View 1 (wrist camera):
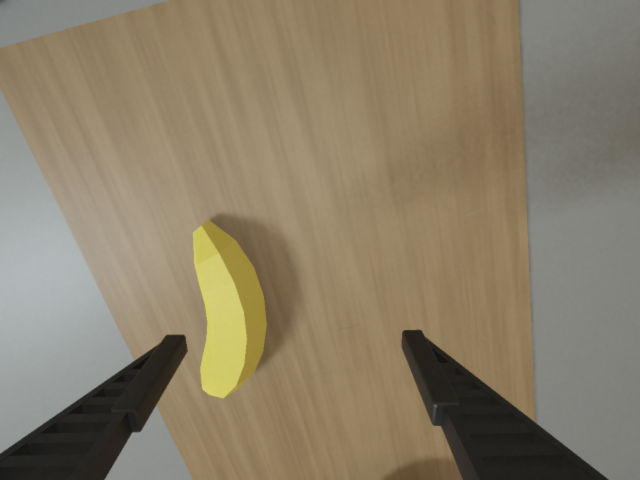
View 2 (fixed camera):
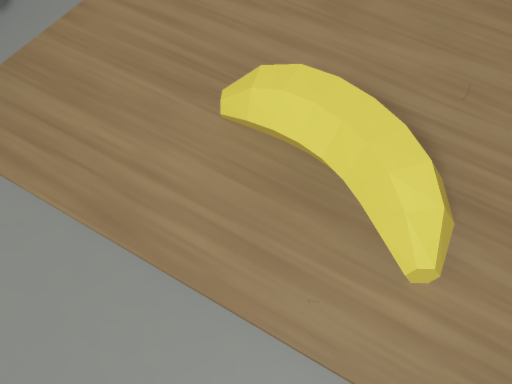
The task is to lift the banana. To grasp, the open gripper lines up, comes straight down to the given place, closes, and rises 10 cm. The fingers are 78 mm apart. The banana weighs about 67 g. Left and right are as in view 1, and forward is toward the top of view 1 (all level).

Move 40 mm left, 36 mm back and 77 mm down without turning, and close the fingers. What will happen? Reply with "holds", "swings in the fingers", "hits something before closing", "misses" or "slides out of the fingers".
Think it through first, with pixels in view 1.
Open fingertips: (174, 318) and (301, 315)
Their height above the table: 7 mm
Way in: clear.
The fingers overlap it by 23 mm from their tips.
Width at the pads: 34 mm
Once gripped, the pads press on it about 5° from head-on.
Weight: about 67 g
Center of mass: (229, 321), 5 mm horizontally from the middle of where it's gripped
The pads can hold that.
Answer: holds

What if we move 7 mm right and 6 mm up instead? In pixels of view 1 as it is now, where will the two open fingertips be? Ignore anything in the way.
(202, 352) and (426, 348)

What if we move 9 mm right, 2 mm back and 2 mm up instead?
(210, 351) and (426, 347)
